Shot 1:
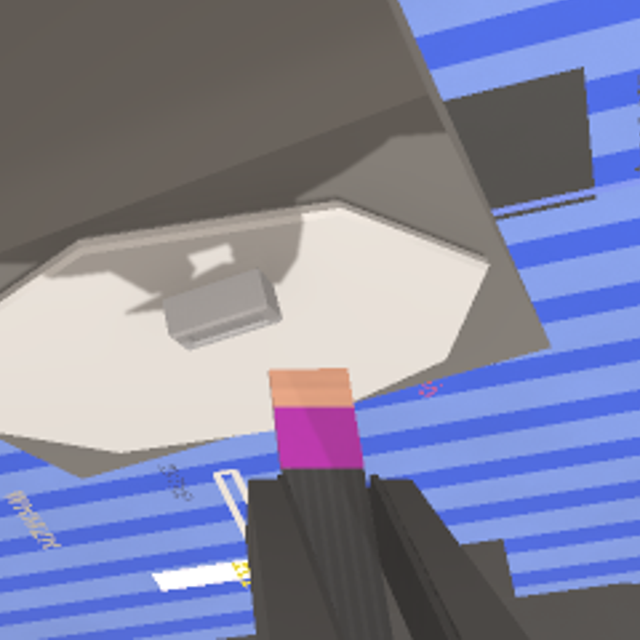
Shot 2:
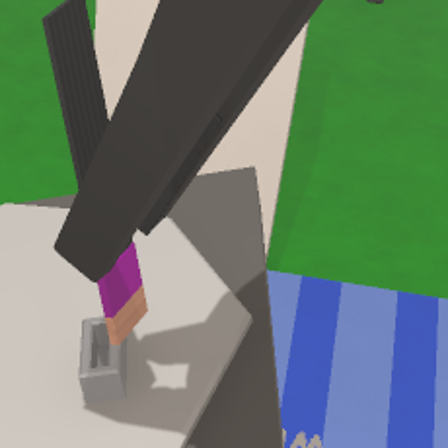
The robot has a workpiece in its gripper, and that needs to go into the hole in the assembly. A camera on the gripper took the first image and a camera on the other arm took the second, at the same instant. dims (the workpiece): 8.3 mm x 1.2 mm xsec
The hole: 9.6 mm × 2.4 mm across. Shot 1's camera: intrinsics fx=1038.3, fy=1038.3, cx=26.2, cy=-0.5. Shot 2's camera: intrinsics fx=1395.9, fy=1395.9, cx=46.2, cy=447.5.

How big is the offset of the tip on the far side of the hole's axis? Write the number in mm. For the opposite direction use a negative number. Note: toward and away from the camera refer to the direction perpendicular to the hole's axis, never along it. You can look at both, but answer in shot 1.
-8
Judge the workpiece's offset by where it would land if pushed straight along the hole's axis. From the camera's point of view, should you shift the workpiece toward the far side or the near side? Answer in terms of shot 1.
The far side
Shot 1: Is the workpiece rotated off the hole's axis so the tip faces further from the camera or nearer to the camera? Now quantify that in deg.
Nearer, 2.1 degrees
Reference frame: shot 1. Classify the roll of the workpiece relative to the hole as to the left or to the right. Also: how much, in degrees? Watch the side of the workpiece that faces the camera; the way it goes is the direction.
Right, 25.0 degrees
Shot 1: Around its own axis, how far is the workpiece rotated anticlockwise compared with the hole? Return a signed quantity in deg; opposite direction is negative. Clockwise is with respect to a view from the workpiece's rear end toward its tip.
-25.0
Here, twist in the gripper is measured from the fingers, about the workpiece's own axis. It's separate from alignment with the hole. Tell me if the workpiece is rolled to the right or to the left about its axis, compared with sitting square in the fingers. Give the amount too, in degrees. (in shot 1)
Left, 4.7 degrees
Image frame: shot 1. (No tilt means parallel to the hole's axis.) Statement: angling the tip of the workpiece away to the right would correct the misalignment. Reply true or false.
false
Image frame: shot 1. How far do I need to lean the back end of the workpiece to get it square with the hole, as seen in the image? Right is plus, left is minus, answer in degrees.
7.4°
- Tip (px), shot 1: [307, 370]
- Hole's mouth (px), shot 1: [226, 330]
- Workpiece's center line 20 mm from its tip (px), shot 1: [338, 579]
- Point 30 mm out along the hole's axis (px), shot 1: [292, 610]
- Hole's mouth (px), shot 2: [99, 343]
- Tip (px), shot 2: [129, 327]
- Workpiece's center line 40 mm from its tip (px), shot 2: [66, 22]
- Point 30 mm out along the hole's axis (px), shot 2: [53, 157]
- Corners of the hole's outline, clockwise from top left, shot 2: [92, 323], [109, 320], [107, 364], [90, 366]
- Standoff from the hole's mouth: 9 mm
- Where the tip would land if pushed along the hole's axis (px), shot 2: [142, 383]
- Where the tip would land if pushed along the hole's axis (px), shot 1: [284, 289]
